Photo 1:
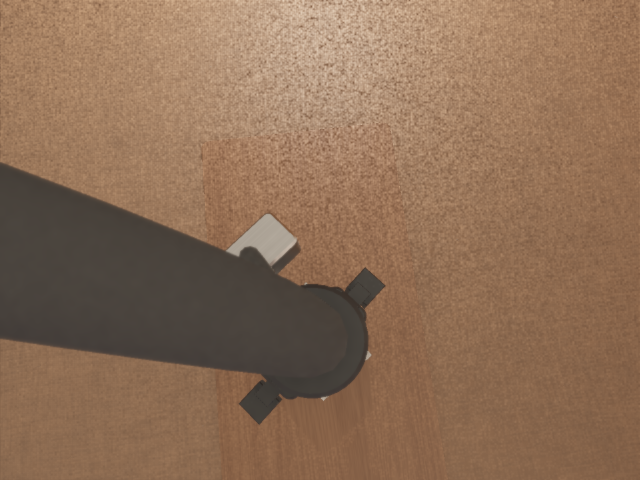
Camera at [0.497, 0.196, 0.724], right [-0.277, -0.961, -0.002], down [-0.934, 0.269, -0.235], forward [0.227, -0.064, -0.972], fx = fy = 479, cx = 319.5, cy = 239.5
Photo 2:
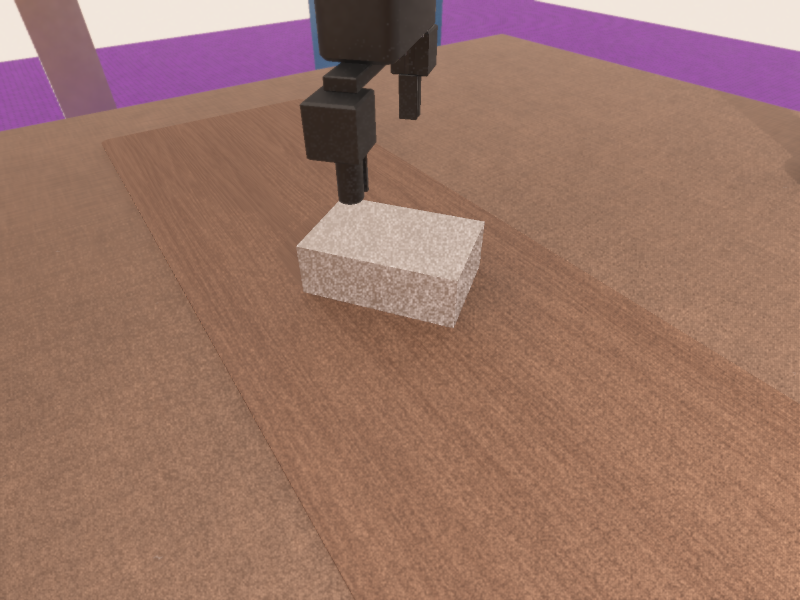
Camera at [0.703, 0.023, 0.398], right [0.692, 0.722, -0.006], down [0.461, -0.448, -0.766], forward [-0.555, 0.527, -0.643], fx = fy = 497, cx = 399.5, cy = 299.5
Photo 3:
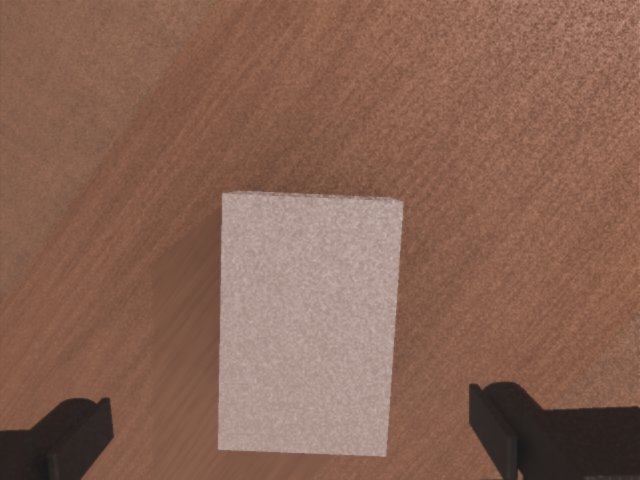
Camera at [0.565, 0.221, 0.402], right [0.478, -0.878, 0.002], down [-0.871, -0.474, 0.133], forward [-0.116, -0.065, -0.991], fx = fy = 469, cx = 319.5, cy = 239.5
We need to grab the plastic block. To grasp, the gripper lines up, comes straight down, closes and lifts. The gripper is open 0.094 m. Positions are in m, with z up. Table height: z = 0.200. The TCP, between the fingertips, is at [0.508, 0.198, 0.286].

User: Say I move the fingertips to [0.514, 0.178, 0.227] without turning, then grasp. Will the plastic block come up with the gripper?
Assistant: No
